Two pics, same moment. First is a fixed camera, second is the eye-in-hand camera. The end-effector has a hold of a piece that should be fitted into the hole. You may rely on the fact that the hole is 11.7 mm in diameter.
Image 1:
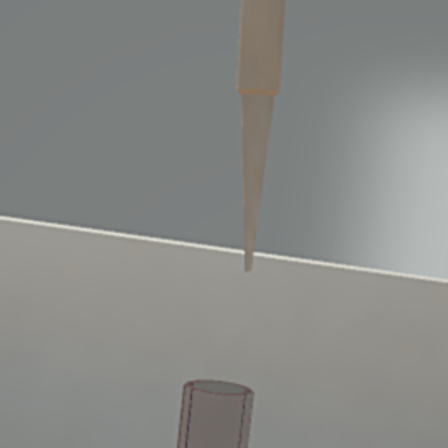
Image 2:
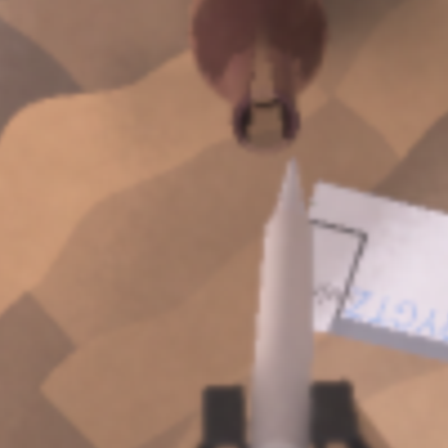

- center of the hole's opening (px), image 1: [219, 387]
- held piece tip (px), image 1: [247, 271]
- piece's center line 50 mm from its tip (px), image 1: [262, 20]
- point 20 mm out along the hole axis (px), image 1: [229, 295]
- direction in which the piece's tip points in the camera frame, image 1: [-0.06, 0.98, 0.18]
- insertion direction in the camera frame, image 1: [-0.12, 0.97, 0.20]
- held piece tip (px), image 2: [293, 161]
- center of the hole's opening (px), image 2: [265, 122]
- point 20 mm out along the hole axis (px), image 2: [268, 152]
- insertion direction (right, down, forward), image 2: [0.00, -0.53, 0.85]
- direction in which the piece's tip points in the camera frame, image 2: [0.06, -0.55, 0.83]
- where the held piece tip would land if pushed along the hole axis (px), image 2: [288, 122]
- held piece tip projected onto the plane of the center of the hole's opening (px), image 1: [234, 392]
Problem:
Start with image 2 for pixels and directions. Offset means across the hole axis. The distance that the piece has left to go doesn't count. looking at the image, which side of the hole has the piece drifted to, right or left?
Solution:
right
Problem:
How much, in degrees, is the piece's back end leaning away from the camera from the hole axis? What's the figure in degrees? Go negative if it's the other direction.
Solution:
1
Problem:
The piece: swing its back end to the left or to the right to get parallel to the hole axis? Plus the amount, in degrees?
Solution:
right, 4°
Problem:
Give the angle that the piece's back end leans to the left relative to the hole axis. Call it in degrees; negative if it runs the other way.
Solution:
4
